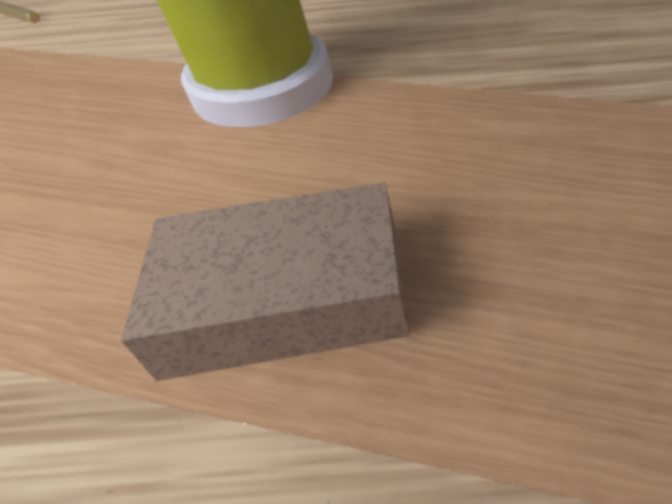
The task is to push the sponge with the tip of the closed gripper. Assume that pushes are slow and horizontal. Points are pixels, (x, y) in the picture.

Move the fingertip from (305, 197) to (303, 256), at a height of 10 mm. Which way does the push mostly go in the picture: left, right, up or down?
down

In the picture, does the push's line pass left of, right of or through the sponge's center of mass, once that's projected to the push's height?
Right of it

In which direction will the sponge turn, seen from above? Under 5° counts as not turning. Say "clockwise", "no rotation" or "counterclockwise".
clockwise
